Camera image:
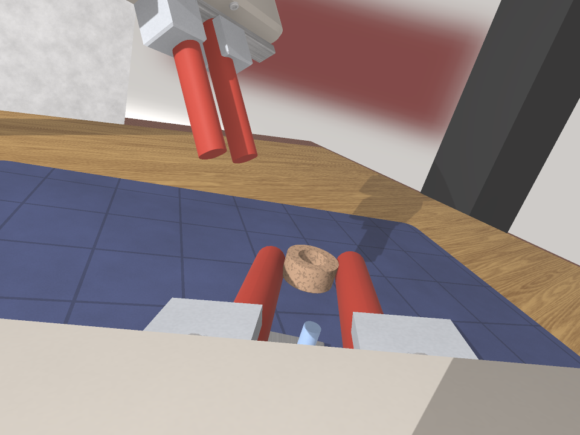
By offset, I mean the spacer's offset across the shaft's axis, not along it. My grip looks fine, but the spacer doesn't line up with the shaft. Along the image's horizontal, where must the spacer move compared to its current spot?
To the right of it.
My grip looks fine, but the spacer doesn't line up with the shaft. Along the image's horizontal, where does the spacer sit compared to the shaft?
To the left of it.
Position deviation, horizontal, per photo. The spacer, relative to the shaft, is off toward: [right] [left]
Left
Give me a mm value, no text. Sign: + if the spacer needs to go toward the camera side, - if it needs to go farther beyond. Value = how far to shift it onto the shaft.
-6.1
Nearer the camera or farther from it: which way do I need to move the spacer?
Farther from it.
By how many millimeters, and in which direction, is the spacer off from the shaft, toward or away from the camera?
6.1 mm toward the camera
